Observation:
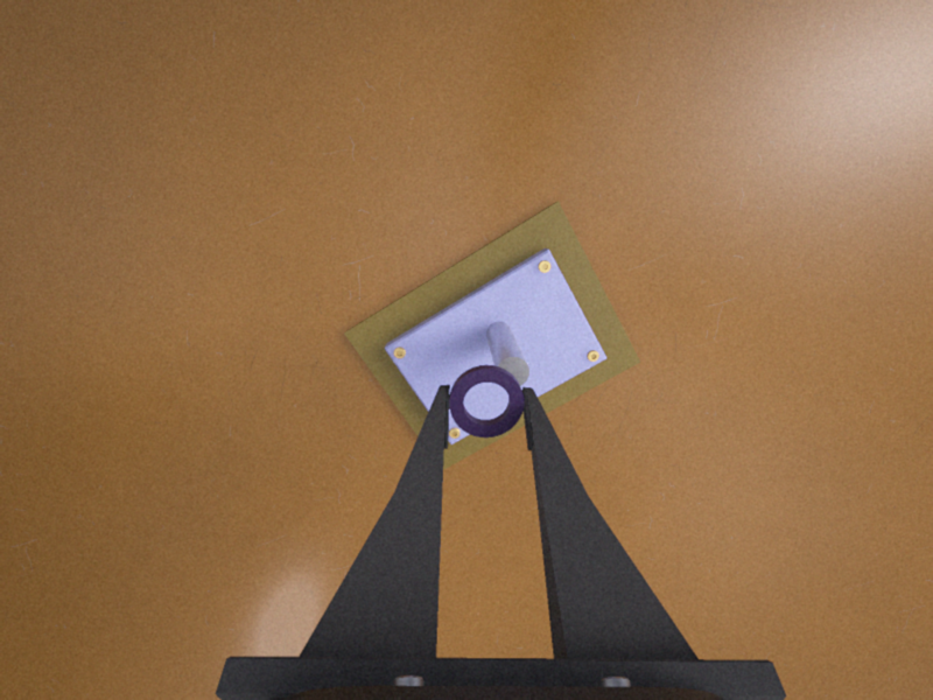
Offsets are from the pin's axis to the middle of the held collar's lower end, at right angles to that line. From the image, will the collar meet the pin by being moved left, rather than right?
No
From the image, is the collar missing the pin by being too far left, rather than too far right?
Yes
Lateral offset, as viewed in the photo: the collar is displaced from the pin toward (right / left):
Left
